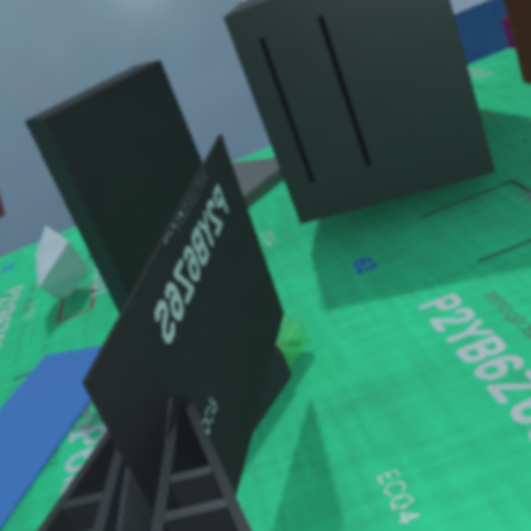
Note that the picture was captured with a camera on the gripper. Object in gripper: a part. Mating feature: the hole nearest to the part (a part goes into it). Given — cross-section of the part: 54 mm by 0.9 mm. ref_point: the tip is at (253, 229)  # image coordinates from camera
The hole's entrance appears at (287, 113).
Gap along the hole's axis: 8.6 cm
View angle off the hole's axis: 18°
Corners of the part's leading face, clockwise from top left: (220, 139), (223, 138), (283, 308), (280, 308)
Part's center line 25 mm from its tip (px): (232, 286)
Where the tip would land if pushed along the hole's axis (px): (294, 126)
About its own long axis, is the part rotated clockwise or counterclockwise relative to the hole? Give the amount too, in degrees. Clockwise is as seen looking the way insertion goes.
4° clockwise
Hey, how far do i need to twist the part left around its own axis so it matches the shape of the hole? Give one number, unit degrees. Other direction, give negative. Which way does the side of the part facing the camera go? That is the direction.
4
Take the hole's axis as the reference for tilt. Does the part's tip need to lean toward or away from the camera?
It needs to lean away from the camera.
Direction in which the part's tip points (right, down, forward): [0.26, -0.54, 0.80]
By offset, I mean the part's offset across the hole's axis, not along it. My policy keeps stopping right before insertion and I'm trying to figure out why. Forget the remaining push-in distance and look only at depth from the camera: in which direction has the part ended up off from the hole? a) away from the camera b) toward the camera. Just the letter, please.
a
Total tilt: 7°
